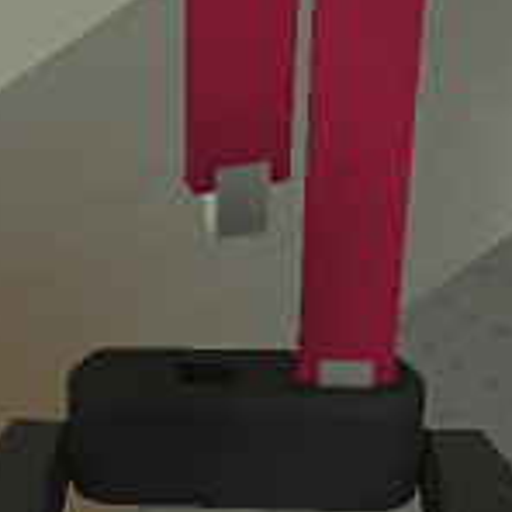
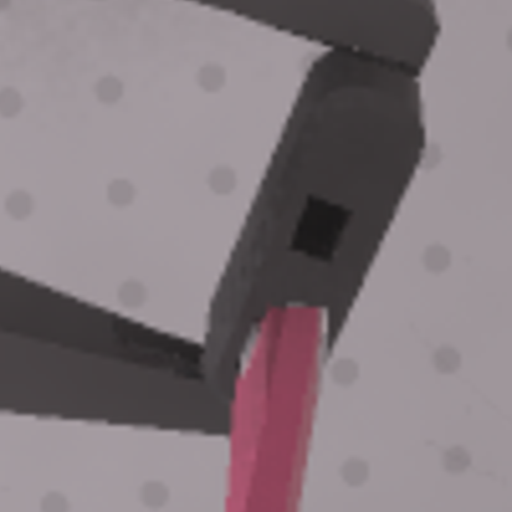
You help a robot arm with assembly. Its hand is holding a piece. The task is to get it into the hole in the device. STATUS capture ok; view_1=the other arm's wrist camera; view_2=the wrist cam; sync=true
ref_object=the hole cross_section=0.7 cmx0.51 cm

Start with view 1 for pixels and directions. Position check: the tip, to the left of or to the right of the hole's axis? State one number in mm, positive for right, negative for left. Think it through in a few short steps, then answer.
Tip at [235, 227], hole at [206, 372]
Gap along the axis ≈ 19.6 mm
Pushed straight in, it lands at [233, 373]
Its miss has a component of 26.9 px right
Scale that way ≈ 8.1 px/mm
Offset = 26.9 / 8.1 = 3.3 mm
Answer: 3.3
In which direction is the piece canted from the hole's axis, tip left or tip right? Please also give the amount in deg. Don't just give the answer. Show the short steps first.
Tip at [235, 227]
20 mm back along its center line: [240, 65]
If it were straight, that would be at [238, 60]
The difference has a component of 2.0 px right
At about 9.23 px/mm, that's 2.0 / 9.23 = 0.2 mm
Its rear end leans asin(0.2 / 20) = 1° that way, so its tip points left
Answer: left, 1 deg
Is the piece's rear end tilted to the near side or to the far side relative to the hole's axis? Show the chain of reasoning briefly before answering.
If it were straight, the piece would be seen about 65° from end-on
It's seen about 61° from end-on
Its rear end leans 65 - 61 = 4° to the near side, so its tip points to the far side
Answer: near side
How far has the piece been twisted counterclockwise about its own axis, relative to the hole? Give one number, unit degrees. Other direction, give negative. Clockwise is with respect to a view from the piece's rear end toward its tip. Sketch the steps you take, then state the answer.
Across its tip, its midline runs from [209, 231] to [260, 224]
Matched to the hole, that would run from [208, 227] to [262, 228]
So it's rolled about 20° counterclockwise
Answer: 20
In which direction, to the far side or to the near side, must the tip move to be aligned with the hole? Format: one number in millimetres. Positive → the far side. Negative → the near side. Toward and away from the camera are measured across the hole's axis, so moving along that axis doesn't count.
0.1
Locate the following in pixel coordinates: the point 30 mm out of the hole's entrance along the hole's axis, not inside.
[207, 143]
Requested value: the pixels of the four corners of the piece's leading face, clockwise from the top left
[204, 223], [254, 215], [267, 232], [215, 240]
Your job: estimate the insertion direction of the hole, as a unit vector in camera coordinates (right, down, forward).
[0.04, 0.85, 0.52]
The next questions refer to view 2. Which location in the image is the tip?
[306, 330]
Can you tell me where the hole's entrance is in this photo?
[319, 230]
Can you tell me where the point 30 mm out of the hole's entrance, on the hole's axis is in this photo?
[318, 349]
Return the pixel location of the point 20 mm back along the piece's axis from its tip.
[290, 417]
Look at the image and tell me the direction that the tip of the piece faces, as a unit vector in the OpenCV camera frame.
[0.20, -0.52, 0.83]
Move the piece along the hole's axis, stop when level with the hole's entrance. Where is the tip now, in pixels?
[308, 254]
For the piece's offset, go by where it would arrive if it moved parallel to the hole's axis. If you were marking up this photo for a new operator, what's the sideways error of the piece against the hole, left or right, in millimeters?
Left, 1.3 mm
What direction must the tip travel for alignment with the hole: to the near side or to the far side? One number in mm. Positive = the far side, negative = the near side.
-3.1
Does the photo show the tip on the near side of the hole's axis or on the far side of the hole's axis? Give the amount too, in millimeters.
far side, 3.1 mm
